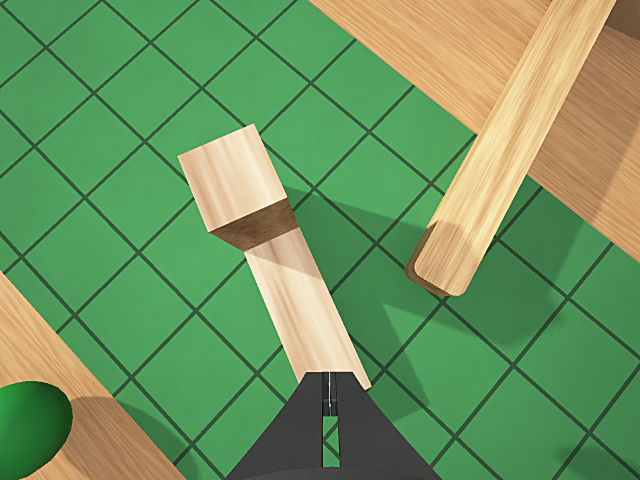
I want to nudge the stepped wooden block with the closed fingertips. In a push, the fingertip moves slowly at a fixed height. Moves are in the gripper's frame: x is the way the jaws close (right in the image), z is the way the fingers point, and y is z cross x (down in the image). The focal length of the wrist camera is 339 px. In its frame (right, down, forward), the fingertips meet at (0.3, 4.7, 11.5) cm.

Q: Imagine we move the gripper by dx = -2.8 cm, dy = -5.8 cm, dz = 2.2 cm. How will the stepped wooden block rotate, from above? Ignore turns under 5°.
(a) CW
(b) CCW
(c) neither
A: c
